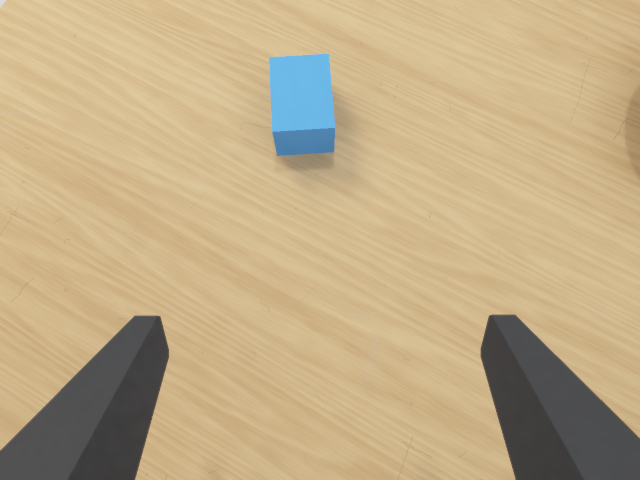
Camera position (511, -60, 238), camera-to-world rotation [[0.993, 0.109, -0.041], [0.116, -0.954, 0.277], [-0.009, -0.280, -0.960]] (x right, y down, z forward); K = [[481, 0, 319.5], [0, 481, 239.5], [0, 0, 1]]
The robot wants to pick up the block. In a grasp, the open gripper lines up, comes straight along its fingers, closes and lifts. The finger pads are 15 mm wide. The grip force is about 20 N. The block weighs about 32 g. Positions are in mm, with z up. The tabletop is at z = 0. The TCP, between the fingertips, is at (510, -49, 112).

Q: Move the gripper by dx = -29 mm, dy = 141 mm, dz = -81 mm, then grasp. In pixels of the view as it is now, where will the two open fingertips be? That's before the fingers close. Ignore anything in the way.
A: (217, 60) and (381, 59)

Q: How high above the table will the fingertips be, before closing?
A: 30 mm

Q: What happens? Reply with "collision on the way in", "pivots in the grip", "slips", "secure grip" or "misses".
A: secure grip

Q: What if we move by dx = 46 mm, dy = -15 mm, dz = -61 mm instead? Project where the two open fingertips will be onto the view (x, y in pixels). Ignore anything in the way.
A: (331, 403) and (556, 403)

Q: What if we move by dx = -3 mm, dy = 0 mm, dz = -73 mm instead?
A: (215, 349) and (419, 349)

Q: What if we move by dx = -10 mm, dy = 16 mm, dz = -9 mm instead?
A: (151, 275) and (439, 274)

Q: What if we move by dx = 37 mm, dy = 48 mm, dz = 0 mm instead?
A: (325, 179) and (617, 178)

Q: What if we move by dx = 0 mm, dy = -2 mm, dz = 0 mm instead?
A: (163, 340) and (484, 340)

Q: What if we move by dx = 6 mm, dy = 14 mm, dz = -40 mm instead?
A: (225, 306) and (464, 306)
